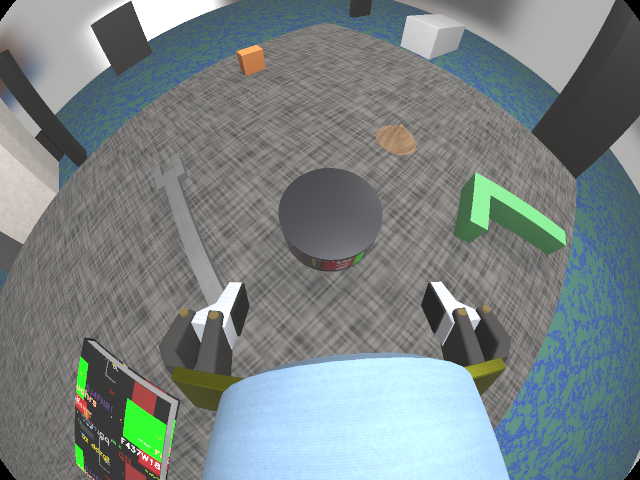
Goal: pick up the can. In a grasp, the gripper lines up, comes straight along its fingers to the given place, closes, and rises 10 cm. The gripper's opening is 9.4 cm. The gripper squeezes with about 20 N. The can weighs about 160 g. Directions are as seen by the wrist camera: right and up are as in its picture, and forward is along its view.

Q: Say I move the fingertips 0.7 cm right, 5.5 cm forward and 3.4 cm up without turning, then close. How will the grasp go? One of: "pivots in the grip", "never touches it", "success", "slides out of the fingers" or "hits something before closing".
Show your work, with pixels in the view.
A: Open fingertips: [277, 232] and [403, 233]
Their height above the table: 4.5 cm
Way in: clear.
Between the pads: nothing. They close 0.5 cm to the side of it.
Answer: never touches it

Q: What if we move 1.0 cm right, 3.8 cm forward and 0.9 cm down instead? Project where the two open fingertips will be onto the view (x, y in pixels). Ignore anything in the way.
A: [278, 295] and [414, 293]

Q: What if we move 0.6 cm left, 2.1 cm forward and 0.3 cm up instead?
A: [248, 282] and [401, 282]

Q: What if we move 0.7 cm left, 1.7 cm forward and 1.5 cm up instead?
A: [243, 262] and [402, 263]

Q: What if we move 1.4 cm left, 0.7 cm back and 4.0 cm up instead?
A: [216, 216] and [407, 217]

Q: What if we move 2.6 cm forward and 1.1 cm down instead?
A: [259, 302] and [407, 301]

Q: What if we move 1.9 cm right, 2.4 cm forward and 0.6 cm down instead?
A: [289, 297] and [434, 294]

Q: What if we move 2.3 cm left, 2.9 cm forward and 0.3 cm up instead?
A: [226, 279] and [372, 281]
